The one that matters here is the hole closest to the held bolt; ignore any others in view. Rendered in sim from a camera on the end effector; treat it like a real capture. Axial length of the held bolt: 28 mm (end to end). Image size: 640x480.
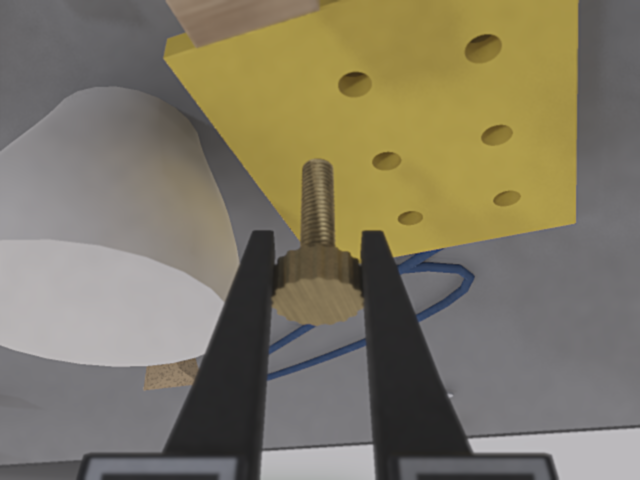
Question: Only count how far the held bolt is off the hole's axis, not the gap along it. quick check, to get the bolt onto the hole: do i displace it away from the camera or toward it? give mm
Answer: away from the camera, 1 mm
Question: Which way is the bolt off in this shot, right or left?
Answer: It's off to the left.
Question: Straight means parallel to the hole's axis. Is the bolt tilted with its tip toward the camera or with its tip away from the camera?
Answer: It's tilted 4.5° with its tip away from the camera.
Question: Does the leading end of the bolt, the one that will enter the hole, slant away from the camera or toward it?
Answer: away
